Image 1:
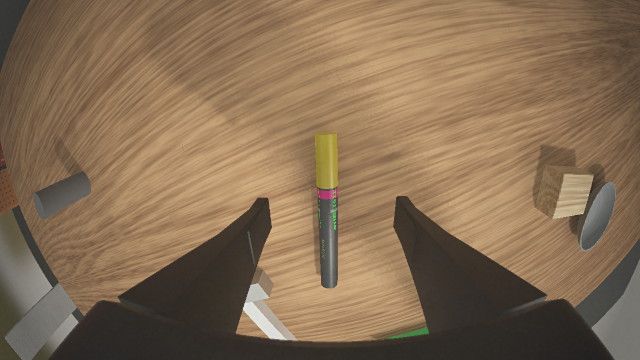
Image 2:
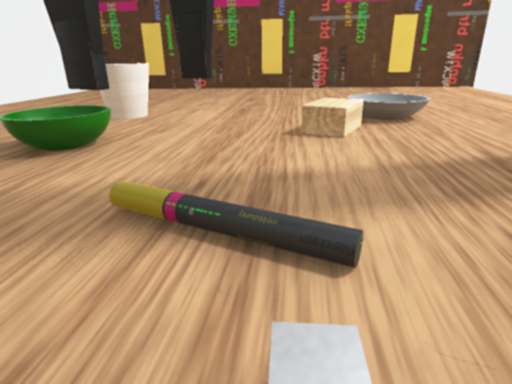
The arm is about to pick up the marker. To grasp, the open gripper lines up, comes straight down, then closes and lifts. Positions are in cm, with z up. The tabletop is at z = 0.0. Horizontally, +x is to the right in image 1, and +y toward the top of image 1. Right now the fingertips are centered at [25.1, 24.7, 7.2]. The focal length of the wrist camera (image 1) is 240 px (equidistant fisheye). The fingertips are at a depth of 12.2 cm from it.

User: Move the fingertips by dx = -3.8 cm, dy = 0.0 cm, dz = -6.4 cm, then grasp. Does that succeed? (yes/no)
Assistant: no

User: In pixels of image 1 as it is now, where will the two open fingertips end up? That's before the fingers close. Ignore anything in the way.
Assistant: [243, 176] and [324, 175]

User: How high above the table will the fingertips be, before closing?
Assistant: 0.8 cm
